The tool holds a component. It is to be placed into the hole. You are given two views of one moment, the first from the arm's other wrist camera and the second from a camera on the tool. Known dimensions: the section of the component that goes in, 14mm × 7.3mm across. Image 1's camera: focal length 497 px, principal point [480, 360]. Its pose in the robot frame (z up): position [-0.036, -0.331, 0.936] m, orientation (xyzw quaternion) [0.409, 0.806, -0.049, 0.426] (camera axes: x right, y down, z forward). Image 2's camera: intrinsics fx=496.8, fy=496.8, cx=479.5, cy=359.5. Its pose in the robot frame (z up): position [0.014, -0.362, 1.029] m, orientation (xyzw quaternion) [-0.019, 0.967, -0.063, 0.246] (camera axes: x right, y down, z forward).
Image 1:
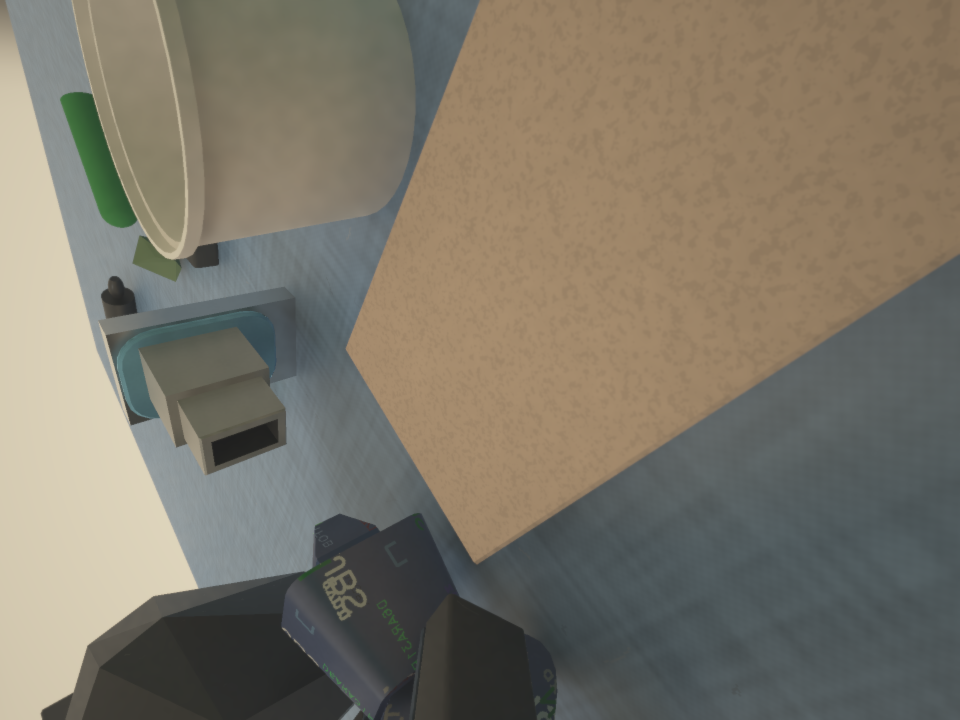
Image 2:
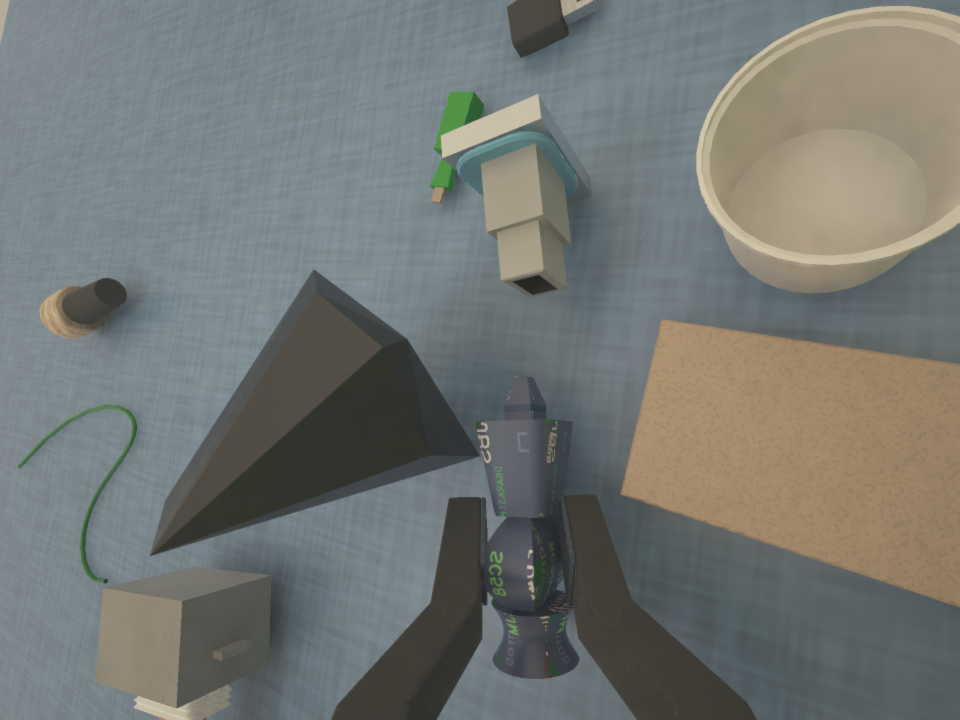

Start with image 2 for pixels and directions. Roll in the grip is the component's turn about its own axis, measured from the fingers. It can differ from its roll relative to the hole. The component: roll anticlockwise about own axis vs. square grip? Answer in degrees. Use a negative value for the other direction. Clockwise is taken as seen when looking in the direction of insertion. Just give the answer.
22
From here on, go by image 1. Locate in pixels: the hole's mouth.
[246, 442]
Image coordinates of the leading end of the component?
[326, 523]
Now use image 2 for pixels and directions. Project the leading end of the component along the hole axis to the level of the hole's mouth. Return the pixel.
[517, 298]
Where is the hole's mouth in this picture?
[535, 285]
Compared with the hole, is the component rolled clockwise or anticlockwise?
Clockwise
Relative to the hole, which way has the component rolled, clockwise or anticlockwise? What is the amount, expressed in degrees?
Clockwise, 4 deg
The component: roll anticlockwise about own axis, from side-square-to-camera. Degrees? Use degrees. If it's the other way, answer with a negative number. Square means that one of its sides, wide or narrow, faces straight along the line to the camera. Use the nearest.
19
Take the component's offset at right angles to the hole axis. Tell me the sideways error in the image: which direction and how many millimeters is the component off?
Left, 5.3 mm
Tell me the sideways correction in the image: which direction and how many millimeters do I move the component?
Right, 5.3 mm
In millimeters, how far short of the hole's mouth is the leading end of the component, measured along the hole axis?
23.1 mm
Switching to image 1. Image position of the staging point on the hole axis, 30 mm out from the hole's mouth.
[311, 539]
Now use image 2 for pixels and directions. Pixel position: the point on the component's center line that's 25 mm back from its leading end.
[528, 467]
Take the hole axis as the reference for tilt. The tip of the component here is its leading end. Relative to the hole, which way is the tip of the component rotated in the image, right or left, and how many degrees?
Right, 3 degrees
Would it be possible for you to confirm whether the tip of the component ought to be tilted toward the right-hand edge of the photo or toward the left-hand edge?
It ought to be tilted toward the left-hand edge.
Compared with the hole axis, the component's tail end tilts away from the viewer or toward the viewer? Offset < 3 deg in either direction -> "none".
none
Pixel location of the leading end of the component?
[524, 377]
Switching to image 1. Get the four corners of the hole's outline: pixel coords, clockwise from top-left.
[211, 442], [277, 418], [278, 442], [214, 466]
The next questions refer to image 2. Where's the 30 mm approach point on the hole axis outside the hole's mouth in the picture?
[546, 396]
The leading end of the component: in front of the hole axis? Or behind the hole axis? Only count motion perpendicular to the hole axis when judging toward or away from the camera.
Behind
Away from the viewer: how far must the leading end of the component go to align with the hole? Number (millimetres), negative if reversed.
-9.9
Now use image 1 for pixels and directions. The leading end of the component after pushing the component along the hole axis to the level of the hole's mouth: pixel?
[279, 455]
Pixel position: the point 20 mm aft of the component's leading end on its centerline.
[376, 598]
